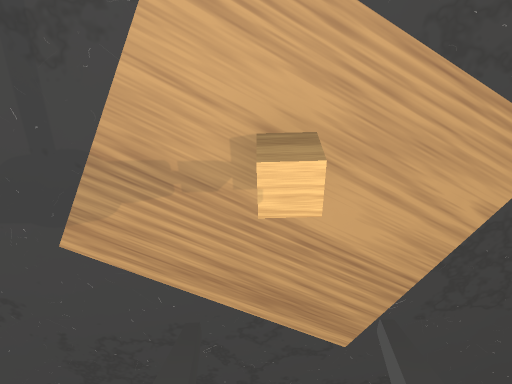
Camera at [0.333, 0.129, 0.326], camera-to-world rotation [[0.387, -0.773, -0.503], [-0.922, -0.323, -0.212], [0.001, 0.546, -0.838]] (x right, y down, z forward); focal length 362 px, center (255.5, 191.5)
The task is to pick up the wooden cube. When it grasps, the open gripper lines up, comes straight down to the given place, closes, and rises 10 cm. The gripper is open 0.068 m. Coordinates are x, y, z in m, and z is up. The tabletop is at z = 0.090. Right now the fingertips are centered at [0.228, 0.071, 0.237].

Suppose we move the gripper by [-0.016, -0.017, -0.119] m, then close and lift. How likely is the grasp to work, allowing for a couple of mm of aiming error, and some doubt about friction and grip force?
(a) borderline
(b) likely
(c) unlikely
b
